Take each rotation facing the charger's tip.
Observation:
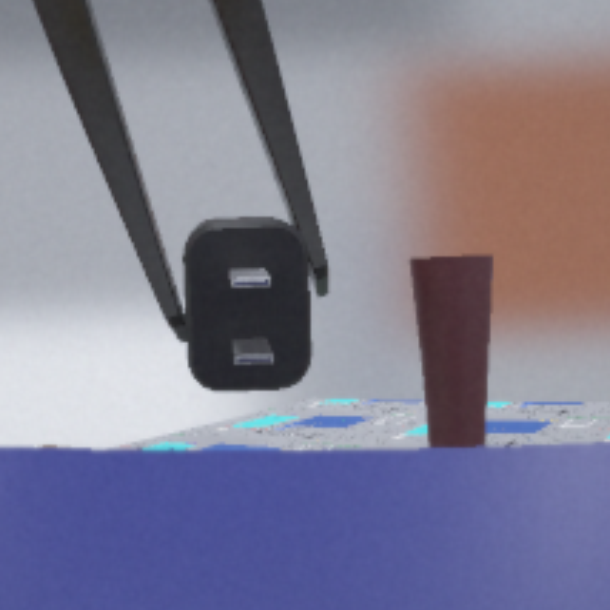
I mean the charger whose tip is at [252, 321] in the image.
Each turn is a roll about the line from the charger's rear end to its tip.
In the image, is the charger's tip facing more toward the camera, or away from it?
Toward

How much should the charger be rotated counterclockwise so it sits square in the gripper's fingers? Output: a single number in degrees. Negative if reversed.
16
